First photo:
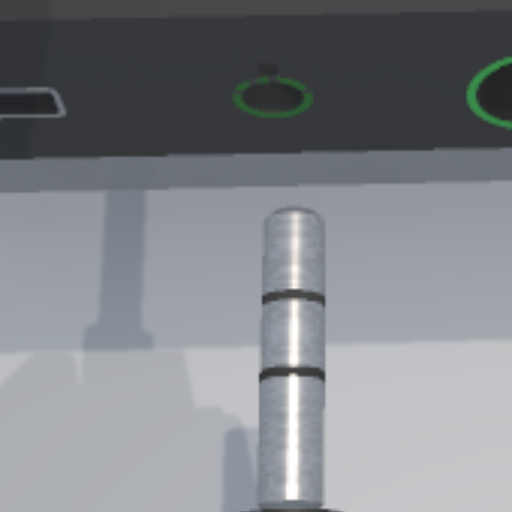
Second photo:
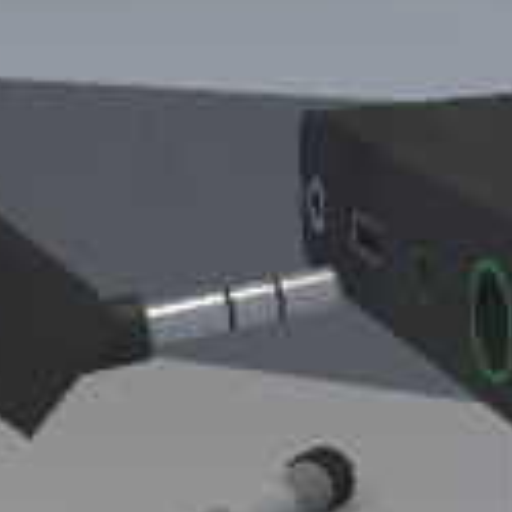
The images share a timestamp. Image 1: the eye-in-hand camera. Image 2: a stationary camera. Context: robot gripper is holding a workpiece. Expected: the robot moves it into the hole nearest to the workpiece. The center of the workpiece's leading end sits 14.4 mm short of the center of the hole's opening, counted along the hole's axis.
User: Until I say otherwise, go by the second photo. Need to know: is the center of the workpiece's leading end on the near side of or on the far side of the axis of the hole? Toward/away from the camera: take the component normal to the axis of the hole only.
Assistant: Near side
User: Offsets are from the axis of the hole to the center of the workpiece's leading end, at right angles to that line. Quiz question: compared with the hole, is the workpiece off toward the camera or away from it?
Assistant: Toward it
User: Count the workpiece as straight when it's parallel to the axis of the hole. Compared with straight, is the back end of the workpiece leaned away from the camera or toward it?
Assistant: Away from the camera
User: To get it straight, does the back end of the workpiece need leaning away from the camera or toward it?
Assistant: Toward the camera
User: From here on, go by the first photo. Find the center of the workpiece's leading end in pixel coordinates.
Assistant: [294, 213]
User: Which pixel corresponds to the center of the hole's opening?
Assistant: [272, 97]
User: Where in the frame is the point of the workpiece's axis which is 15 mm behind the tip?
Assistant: [292, 357]
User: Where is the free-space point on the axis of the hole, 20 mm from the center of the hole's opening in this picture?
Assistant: [268, 266]
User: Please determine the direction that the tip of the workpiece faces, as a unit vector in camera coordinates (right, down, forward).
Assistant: [-0.03, -0.91, 0.41]
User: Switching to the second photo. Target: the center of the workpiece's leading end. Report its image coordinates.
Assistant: [337, 285]
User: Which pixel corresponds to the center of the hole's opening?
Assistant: [424, 276]
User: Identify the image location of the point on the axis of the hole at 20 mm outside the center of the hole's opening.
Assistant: [296, 289]
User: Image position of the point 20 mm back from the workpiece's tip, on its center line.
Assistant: [207, 313]
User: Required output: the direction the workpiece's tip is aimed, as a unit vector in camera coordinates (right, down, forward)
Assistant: [0.97, -0.21, 0.13]
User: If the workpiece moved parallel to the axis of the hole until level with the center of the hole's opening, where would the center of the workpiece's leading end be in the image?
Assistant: [430, 276]
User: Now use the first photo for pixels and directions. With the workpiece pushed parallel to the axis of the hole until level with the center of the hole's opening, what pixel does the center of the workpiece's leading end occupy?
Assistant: [296, 94]
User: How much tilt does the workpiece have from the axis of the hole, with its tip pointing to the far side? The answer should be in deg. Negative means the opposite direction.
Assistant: -6
